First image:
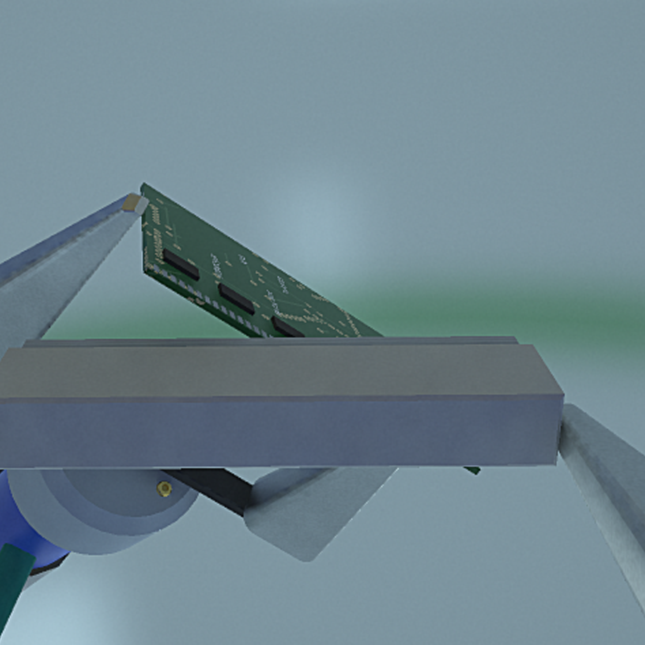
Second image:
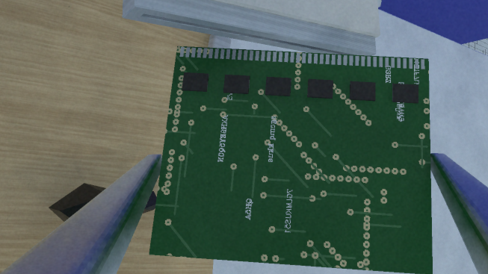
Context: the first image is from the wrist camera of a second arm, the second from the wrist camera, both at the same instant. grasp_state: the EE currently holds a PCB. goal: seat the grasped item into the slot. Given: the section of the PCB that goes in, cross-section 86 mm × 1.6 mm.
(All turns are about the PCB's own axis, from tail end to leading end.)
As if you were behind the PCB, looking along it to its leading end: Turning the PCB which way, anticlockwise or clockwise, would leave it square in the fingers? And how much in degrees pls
0.1 degrees anticlockwise
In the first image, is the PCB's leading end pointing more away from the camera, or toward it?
Toward
